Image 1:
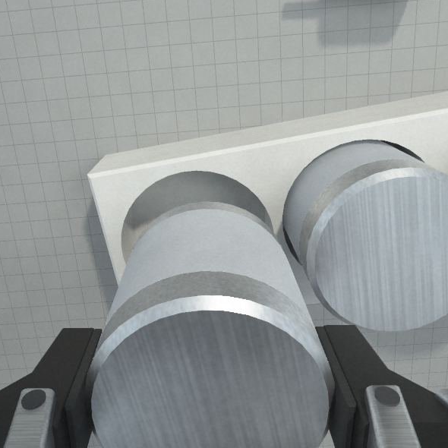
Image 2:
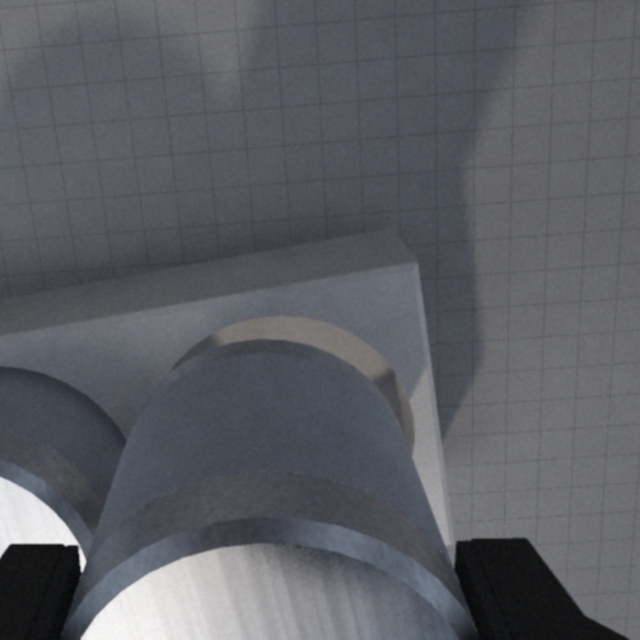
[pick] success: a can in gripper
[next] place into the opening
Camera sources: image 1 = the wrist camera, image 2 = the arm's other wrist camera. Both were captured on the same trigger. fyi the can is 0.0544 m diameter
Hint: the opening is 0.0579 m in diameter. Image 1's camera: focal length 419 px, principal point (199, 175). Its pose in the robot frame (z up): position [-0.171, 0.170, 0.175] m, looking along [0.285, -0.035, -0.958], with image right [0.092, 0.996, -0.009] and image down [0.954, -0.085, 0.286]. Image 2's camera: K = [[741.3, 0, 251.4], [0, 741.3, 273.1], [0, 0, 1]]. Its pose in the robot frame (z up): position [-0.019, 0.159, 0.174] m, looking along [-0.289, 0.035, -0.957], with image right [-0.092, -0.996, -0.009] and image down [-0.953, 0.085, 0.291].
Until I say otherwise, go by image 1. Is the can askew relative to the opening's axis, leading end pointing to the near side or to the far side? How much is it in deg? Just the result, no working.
0 degrees

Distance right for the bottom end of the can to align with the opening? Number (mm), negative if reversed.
-3.6

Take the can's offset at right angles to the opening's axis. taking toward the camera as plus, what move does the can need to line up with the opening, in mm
+3.6 mm

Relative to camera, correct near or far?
Near
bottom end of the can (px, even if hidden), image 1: (207, 273)
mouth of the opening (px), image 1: (197, 244)
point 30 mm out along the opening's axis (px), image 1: (196, 287)
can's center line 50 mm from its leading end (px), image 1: (209, 384)
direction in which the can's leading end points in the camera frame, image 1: [0.01, -0.29, 0.96]
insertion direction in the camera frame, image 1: [0.01, -0.29, 0.96]
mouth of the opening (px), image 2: (281, 441)
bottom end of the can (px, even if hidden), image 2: (265, 464)
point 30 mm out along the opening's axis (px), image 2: (286, 526)
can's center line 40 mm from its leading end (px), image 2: (267, 612)
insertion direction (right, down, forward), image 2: [0.01, -0.29, 0.96]
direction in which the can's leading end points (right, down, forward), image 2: [0.01, -0.29, 0.96]
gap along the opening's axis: 15.3 mm
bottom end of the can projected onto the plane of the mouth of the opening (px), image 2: (264, 426)
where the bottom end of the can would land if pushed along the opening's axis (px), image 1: (207, 253)

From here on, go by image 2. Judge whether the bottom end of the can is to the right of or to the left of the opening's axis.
left

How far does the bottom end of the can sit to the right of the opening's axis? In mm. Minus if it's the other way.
-3.4
